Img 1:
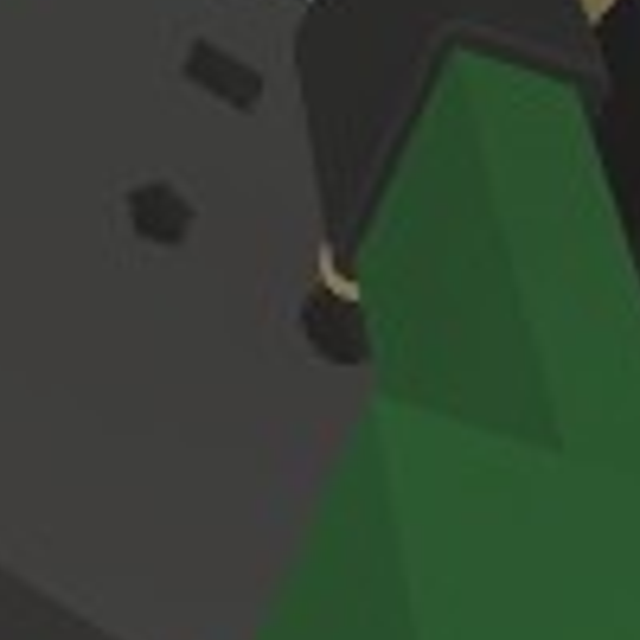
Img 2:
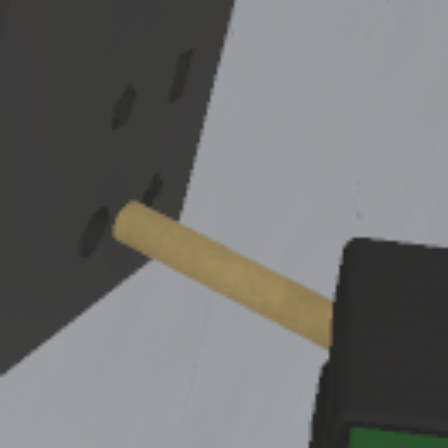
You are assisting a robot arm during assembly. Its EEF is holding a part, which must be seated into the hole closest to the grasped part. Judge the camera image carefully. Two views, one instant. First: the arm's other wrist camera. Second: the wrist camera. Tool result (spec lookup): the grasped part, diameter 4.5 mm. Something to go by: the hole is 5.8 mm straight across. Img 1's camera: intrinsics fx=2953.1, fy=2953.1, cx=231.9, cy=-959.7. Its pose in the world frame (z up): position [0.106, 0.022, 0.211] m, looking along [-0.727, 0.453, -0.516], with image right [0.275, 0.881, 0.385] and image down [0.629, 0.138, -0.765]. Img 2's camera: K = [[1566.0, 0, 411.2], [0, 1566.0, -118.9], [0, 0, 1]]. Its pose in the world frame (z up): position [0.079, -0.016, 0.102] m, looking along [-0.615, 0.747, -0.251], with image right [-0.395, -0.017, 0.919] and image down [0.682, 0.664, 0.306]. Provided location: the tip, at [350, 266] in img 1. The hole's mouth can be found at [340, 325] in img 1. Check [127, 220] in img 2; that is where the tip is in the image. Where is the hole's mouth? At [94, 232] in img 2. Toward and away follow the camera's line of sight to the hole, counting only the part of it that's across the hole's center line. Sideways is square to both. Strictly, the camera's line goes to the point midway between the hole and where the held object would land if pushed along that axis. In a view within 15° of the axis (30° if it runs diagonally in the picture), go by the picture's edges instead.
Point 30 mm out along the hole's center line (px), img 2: [352, 340]

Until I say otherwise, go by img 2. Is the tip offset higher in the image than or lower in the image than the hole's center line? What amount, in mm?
Higher, 2.4 mm

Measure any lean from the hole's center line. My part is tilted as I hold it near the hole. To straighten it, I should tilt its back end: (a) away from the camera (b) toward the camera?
a
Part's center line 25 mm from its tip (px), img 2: [320, 320]
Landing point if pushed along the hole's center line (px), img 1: [338, 283]
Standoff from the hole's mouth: 2.1 mm

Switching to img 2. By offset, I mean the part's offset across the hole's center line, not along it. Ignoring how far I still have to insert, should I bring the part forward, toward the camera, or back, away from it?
I should bring it forward.

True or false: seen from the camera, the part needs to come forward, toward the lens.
True
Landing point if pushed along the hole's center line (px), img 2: [110, 213]
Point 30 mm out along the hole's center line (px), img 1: [530, 70]
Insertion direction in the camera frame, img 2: [-0.92, -0.31, 0.25]

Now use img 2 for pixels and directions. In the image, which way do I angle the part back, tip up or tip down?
Tip down

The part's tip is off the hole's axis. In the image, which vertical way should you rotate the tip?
Down
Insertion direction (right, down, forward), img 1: [-0.38, 0.77, 0.52]
